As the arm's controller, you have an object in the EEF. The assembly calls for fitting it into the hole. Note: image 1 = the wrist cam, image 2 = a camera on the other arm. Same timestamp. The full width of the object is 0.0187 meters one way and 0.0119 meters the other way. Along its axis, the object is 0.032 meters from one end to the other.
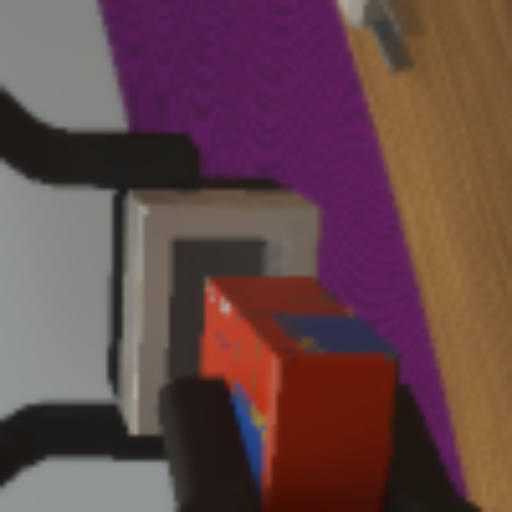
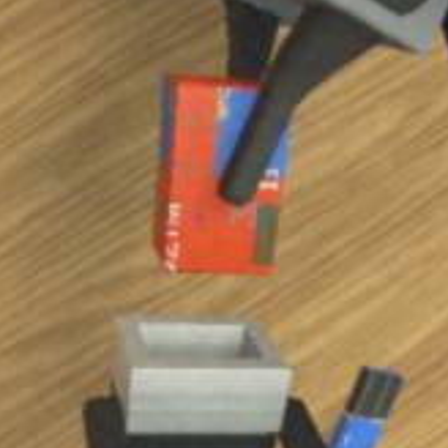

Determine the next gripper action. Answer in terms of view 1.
It's lined up and straight, so guide it straight in.
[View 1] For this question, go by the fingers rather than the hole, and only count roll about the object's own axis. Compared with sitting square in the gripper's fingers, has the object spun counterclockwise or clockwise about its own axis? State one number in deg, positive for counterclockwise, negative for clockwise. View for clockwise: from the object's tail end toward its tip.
0
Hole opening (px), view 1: (226, 324)
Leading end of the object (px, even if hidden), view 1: (253, 358)
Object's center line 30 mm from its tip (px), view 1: (325, 449)
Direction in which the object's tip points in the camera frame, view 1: [-0.01, -0.31, 0.95]
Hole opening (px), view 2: (200, 340)
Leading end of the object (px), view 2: (209, 262)
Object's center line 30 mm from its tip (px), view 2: (226, 91)
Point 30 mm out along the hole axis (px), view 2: (218, 180)
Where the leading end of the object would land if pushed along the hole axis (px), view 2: (200, 340)
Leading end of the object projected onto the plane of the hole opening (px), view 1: (226, 324)
